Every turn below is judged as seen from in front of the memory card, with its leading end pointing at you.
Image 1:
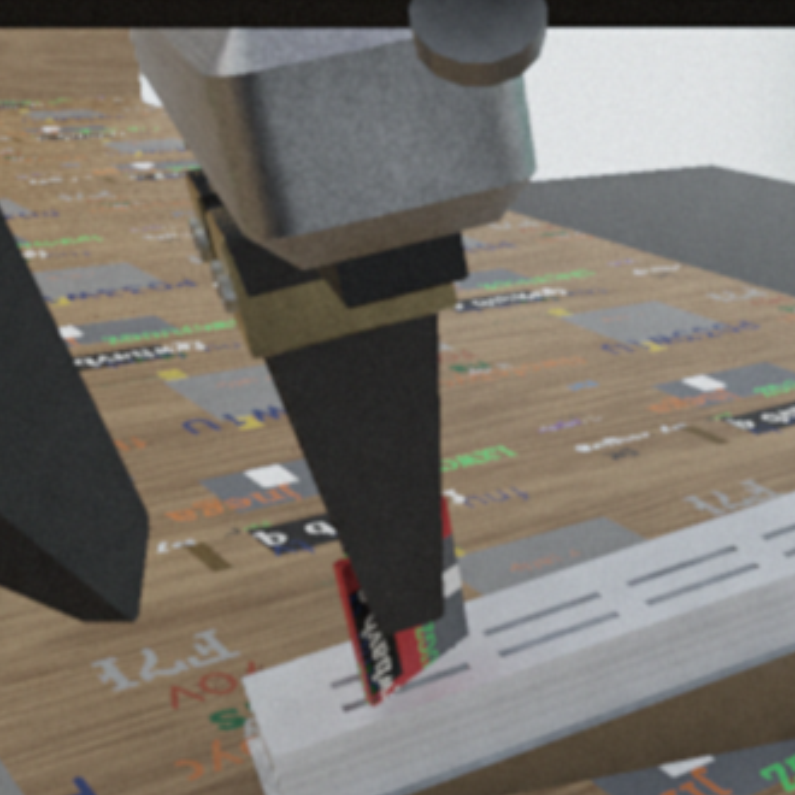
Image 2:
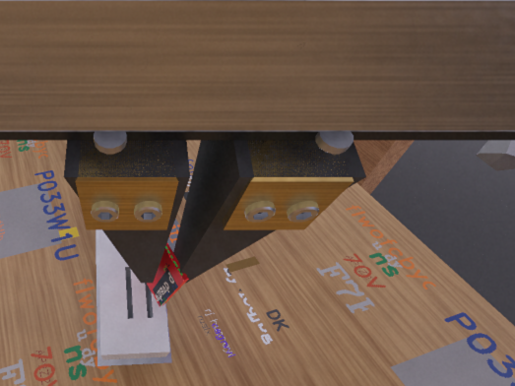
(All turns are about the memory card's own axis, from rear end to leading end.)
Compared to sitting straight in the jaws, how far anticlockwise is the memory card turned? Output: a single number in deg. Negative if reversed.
-27
